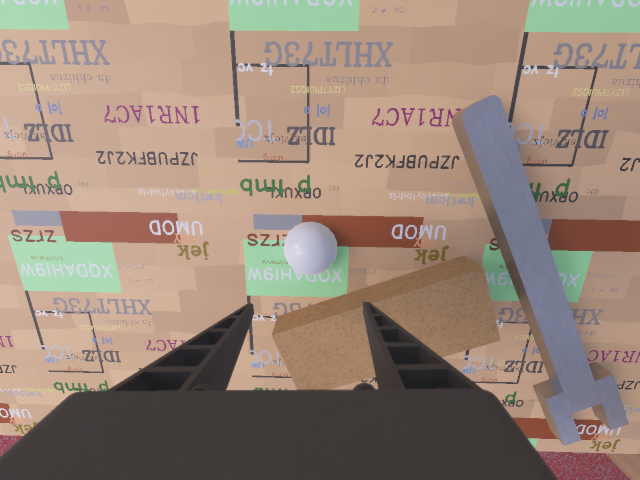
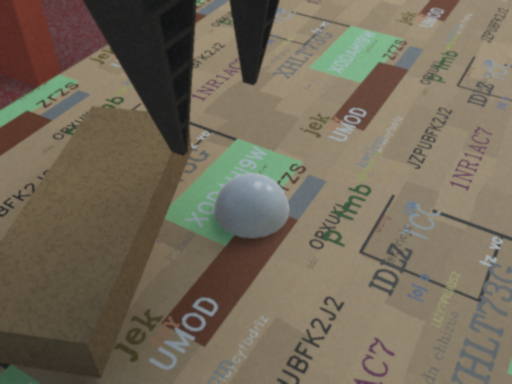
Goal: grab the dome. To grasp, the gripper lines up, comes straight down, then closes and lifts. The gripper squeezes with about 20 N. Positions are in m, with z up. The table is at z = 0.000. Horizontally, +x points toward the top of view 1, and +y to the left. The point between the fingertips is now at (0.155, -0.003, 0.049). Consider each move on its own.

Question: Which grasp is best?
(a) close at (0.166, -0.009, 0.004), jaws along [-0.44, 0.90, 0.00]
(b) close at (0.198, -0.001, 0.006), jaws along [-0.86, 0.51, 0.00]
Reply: (a)
